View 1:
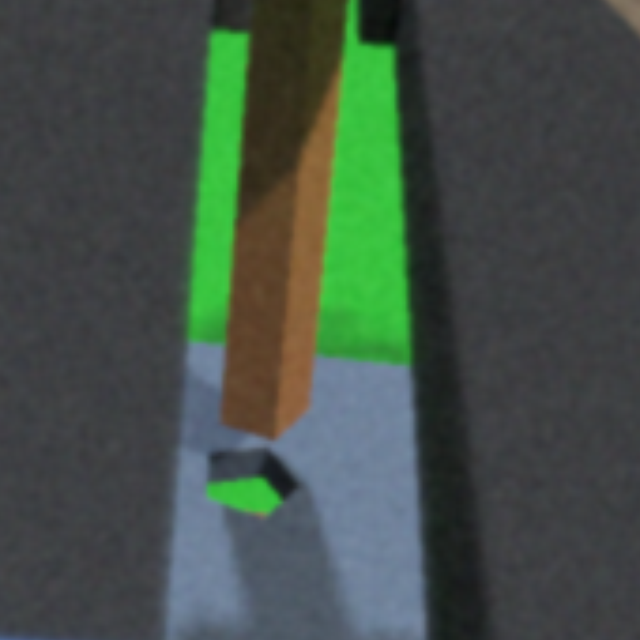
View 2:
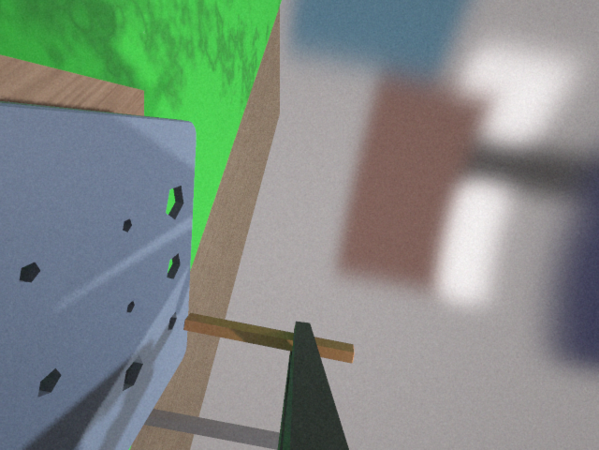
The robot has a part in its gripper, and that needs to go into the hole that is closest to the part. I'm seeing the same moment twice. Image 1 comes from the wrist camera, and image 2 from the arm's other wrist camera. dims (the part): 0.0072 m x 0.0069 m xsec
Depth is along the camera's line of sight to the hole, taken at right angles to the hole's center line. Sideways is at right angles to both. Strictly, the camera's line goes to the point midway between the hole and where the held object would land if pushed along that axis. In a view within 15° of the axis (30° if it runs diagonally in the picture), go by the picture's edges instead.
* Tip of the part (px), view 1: [260, 408]
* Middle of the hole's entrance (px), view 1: [249, 478]
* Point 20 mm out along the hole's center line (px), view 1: [279, 270]
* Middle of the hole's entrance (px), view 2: [172, 321]
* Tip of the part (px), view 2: [187, 321]
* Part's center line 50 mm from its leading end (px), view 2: [302, 344]
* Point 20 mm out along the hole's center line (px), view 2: [219, 330]
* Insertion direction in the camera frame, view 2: [-0.98, -0.18, 0.00]
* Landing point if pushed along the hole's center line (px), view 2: [174, 319]
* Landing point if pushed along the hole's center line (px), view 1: [252, 464]

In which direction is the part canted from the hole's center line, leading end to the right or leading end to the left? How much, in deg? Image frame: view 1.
Right, 2 degrees

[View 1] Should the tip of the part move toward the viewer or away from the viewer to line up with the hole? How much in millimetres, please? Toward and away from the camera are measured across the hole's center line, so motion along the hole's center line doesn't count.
Toward, 2 mm

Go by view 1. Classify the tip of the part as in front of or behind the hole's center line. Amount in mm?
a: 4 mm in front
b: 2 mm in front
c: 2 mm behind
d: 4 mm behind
c

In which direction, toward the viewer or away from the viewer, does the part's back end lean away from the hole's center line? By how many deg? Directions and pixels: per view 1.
Toward, 4 degrees

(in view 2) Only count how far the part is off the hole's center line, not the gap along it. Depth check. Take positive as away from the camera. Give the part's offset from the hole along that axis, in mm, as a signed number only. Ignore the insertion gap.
+1
